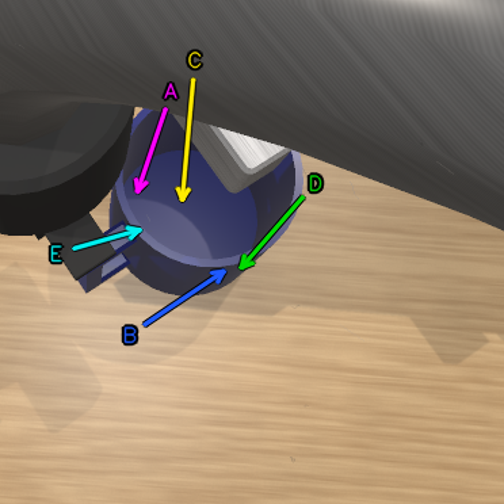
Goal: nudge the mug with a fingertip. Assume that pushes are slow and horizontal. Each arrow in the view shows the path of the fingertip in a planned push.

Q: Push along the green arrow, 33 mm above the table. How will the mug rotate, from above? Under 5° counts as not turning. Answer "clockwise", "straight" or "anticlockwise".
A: clockwise
